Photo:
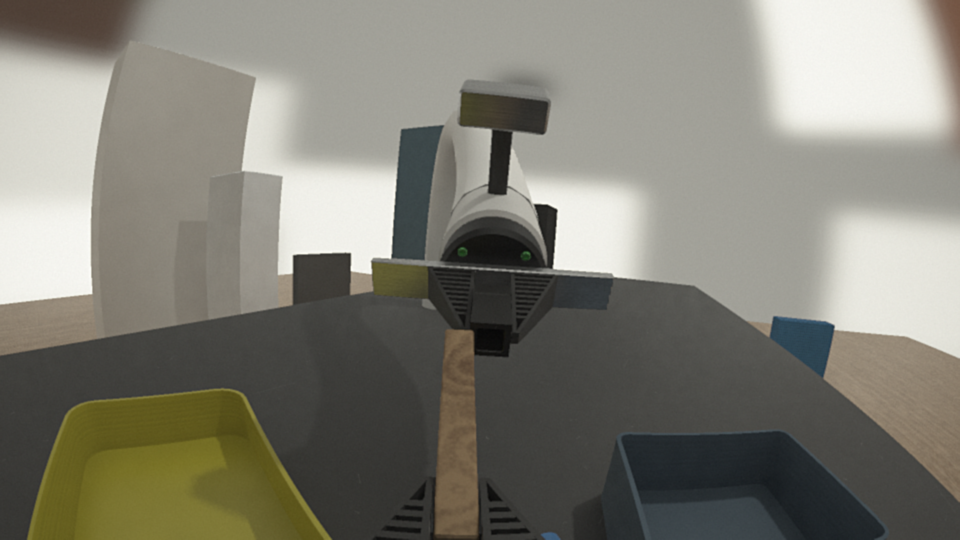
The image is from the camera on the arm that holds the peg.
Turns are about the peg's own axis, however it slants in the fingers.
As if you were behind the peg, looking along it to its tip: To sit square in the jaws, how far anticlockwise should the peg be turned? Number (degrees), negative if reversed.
2
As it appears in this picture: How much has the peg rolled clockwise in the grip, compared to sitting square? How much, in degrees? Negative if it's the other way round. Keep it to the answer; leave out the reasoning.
2
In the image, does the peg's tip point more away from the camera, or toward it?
away
